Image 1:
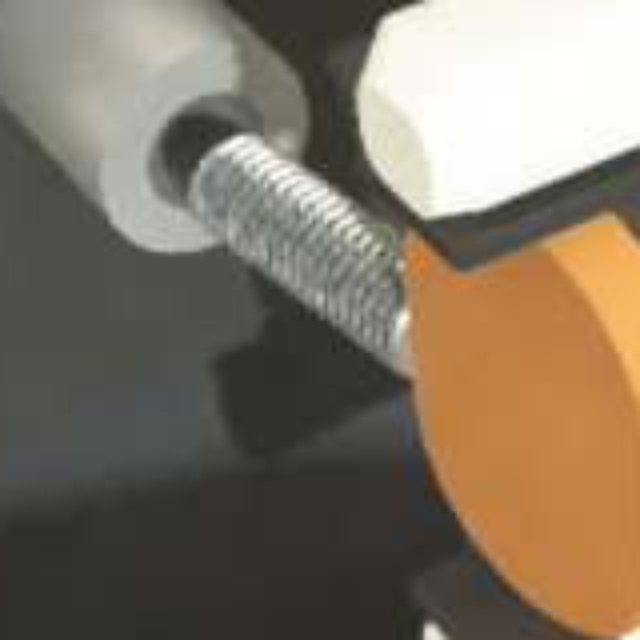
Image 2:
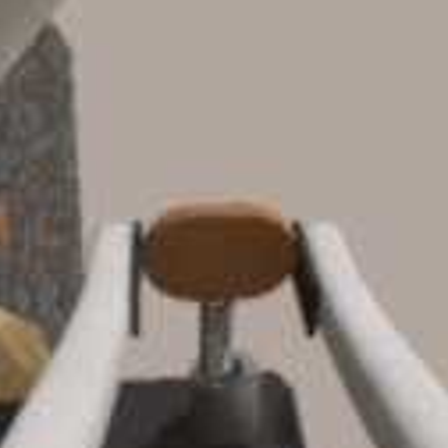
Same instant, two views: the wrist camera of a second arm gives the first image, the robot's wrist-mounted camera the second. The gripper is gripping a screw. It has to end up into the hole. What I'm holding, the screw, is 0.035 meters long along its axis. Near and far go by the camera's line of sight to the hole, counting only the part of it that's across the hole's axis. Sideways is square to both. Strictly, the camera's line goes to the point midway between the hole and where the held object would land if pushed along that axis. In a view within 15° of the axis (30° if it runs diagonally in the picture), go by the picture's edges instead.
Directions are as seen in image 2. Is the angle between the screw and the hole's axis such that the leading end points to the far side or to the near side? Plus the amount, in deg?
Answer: far side, 6 degrees
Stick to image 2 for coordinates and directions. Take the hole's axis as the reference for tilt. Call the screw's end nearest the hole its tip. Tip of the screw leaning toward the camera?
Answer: No
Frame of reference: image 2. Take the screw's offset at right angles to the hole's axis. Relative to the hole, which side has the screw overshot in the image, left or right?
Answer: Left
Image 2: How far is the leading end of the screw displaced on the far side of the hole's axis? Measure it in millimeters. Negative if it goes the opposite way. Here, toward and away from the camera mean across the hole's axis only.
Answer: -0.8
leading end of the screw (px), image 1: [231, 182]
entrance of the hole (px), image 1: [206, 151]
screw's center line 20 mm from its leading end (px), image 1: [469, 352]
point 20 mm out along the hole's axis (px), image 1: [409, 357]
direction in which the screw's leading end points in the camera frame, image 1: [-0.66, -0.52, 0.54]
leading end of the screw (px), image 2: [214, 366]
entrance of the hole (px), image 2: [223, 367]
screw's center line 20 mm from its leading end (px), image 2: [217, 281]
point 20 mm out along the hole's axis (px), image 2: [220, 276]
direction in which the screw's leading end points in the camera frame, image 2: [0.03, 0.91, 0.42]
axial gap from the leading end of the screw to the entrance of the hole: 1.0 mm
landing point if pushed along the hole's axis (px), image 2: [214, 371]
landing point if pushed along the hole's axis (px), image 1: [222, 172]
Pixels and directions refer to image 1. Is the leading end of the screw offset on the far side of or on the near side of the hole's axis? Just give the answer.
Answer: far side
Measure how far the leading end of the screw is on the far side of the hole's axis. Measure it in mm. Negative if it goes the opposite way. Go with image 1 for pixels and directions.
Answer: 1.9
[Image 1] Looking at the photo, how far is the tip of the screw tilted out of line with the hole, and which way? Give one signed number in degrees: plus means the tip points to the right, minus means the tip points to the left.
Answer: -7°
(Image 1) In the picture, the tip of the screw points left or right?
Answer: left
